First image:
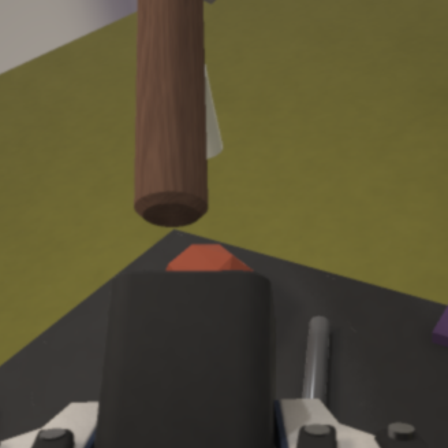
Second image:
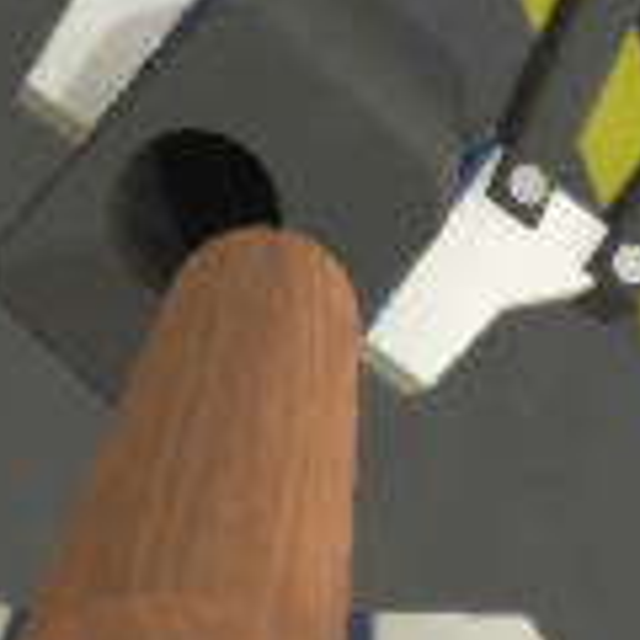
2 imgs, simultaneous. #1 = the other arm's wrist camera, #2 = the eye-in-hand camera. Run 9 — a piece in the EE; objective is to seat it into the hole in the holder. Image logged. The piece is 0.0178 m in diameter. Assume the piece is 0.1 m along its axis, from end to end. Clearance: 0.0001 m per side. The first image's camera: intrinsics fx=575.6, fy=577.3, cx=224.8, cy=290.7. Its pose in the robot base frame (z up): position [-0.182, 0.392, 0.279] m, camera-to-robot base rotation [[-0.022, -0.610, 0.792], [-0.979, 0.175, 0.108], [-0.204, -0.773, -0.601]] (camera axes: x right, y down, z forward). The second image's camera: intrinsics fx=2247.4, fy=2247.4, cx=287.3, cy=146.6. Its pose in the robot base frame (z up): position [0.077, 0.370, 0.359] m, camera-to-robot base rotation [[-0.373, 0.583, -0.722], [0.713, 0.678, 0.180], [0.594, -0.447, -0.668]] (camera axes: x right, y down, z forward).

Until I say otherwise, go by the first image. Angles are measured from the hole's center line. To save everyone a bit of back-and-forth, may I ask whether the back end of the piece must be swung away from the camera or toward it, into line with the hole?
Away

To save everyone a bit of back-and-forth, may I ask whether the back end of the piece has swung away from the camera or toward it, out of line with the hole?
Toward

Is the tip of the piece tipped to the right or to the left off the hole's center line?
Right

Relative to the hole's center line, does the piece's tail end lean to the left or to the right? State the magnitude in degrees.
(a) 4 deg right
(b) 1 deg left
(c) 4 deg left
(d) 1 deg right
c

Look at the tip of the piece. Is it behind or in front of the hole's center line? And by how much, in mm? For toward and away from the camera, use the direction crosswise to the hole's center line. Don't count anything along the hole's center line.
In front, 0.3 mm

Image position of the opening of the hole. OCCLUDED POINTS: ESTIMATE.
(214, 301)

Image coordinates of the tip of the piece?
(171, 215)

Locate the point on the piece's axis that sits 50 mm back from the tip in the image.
(170, 41)

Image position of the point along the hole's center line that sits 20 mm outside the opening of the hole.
(218, 222)

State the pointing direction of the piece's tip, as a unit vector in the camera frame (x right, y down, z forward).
[0.03, 0.96, -0.29]

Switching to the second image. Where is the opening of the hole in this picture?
(193, 216)

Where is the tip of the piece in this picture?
(262, 318)

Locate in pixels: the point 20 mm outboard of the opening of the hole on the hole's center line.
(159, 254)

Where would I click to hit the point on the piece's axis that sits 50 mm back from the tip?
(225, 479)

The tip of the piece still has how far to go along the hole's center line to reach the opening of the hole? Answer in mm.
20.8 mm

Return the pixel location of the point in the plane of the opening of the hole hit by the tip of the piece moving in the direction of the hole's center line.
(289, 273)

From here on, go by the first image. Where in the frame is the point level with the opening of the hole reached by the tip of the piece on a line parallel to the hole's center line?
(165, 298)

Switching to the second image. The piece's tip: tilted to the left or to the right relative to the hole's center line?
Left

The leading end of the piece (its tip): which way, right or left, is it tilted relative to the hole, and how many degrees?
Left, 4°
